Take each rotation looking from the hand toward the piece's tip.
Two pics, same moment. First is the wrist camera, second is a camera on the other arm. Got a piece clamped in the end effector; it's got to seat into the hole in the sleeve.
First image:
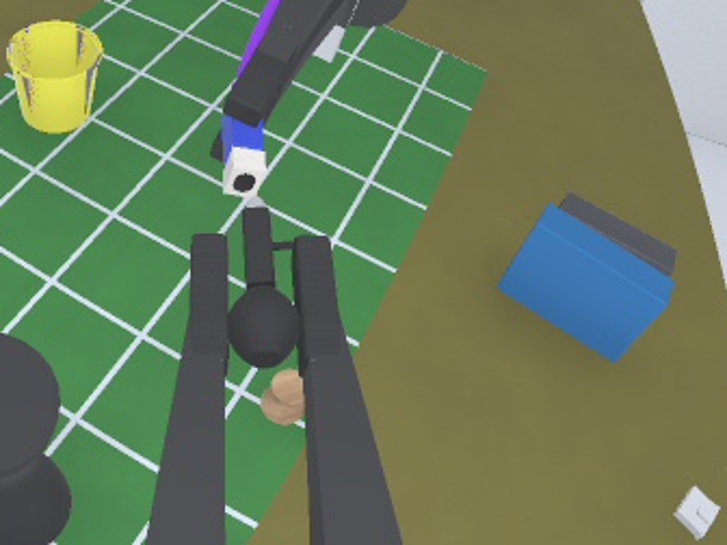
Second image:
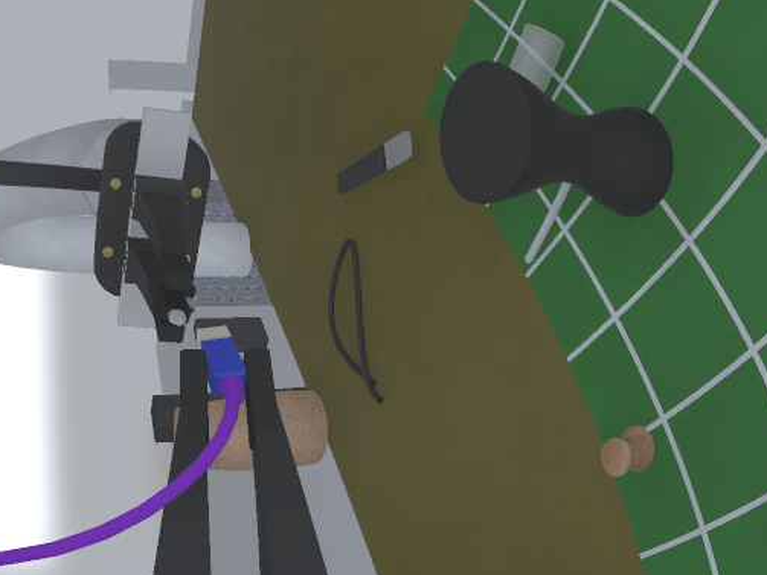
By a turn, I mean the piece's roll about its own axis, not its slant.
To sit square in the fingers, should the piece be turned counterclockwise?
No
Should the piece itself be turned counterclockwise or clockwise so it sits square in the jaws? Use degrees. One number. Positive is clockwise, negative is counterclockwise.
9
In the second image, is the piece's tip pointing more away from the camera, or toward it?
Toward
